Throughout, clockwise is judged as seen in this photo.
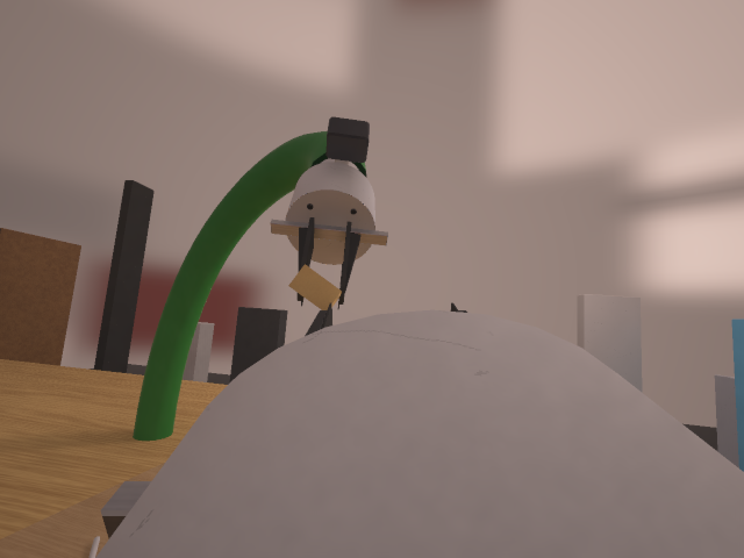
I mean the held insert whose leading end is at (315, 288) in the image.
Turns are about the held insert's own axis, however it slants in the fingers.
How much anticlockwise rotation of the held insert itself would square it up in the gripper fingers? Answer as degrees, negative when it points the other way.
31

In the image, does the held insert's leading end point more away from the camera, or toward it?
Toward
